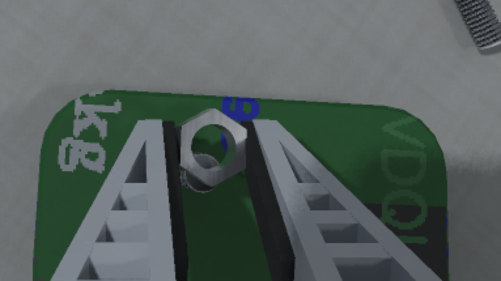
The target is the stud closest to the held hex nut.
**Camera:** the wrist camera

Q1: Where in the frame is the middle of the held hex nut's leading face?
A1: (205, 146)
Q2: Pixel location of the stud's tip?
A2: (203, 173)
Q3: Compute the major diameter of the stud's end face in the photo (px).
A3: 38 px
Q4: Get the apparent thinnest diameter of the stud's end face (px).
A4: 37 px
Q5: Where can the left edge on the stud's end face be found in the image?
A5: (184, 173)
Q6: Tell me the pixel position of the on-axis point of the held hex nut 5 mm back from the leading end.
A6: (213, 147)
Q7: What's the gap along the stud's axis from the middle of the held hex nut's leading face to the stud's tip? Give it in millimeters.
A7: Unclear from nearly end-on: probably 0 to 8 mm. A look from the side would settle it.
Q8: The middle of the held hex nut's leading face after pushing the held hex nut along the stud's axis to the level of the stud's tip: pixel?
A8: (201, 145)
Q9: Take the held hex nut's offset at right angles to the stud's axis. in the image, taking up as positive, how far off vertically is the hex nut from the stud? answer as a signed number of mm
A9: +4.2 mm
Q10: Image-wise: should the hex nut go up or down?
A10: Down
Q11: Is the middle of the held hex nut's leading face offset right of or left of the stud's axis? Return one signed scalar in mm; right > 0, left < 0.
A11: -0.2
